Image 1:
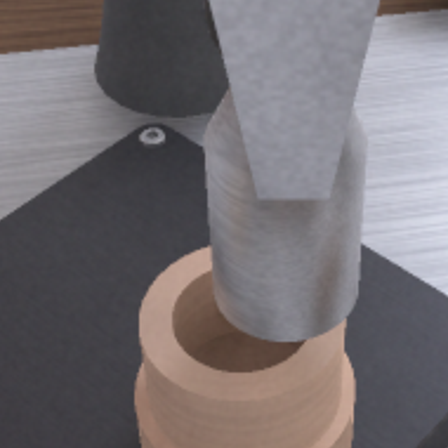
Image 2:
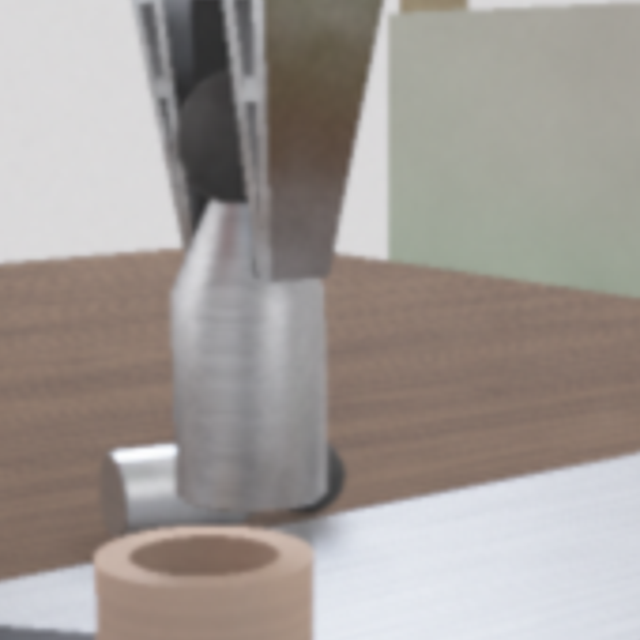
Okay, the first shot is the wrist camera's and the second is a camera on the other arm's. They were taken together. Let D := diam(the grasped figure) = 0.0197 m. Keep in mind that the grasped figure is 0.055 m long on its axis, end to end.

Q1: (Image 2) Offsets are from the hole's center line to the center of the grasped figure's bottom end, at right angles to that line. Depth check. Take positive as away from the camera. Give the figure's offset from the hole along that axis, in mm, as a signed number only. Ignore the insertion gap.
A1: +1.0

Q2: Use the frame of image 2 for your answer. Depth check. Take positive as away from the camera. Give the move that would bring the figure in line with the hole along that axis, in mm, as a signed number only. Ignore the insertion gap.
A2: -1.0

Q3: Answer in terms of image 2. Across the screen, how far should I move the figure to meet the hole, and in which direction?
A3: 6.3 mm to the left

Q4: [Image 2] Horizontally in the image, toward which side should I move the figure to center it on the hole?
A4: The left.
